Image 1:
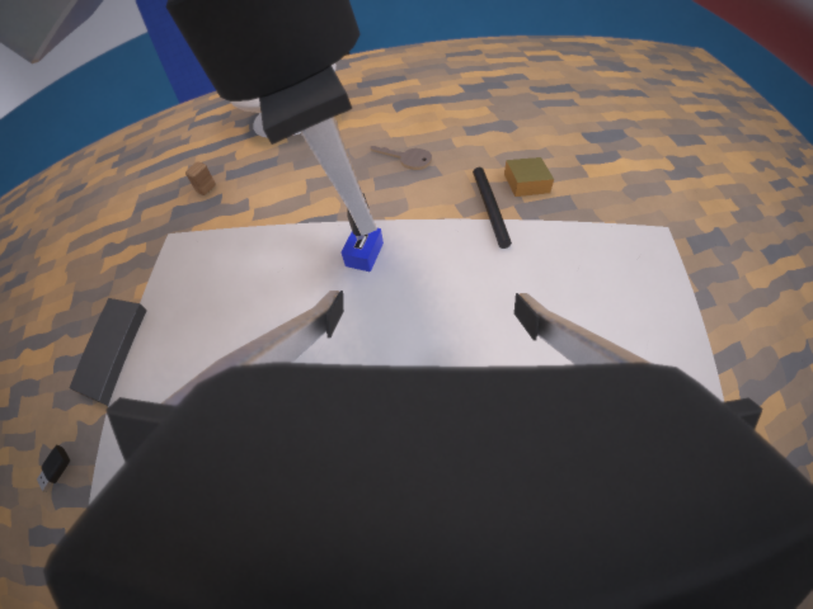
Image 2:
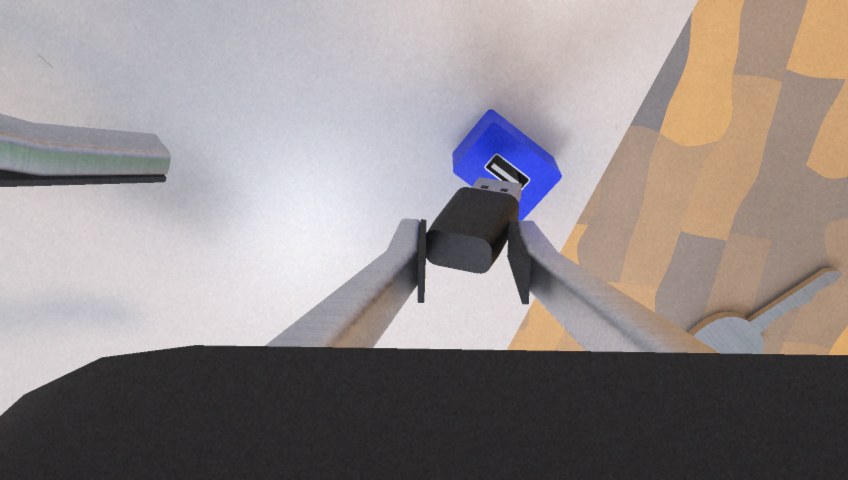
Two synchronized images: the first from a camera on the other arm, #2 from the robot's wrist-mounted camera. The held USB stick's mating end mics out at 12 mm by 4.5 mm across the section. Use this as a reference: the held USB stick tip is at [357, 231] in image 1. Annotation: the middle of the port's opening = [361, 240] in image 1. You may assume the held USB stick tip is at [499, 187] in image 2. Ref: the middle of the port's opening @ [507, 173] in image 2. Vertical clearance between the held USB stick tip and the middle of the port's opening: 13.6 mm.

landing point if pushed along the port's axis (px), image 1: [361, 244]

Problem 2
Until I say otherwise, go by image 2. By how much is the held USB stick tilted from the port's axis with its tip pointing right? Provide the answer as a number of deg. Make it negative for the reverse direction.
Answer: 20

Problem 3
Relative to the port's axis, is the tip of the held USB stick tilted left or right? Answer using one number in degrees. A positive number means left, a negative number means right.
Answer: -20
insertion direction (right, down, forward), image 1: [0.06, 0.51, 0.86]
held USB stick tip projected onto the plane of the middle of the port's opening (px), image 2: [496, 169]

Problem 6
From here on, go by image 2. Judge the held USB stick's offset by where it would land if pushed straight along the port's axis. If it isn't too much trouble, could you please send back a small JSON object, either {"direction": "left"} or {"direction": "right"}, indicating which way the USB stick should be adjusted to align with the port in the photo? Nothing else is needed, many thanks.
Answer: {"direction": "right"}

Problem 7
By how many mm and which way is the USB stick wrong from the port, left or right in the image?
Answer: 2.9 mm left

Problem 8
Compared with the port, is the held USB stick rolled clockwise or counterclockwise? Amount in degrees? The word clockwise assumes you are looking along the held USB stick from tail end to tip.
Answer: counterclockwise, 37°
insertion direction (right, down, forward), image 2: [0.02, -0.44, 0.90]
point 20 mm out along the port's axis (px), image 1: [356, 219]
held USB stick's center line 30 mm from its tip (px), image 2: [465, 239]

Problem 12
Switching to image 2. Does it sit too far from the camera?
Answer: No.

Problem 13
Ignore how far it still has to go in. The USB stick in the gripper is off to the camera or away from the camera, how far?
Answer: To the camera, 1.9 mm.
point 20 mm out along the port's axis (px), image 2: [514, 200]

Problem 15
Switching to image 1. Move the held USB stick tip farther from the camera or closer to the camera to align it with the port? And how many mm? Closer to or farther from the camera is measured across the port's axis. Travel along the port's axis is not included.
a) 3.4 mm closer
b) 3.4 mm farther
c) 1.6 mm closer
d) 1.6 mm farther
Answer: b

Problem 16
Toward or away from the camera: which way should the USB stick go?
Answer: Away from the camera

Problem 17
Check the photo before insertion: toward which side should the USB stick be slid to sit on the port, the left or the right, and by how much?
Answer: The right, 0.7 mm

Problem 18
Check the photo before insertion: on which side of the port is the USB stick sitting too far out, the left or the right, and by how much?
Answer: The left, 0.7 mm
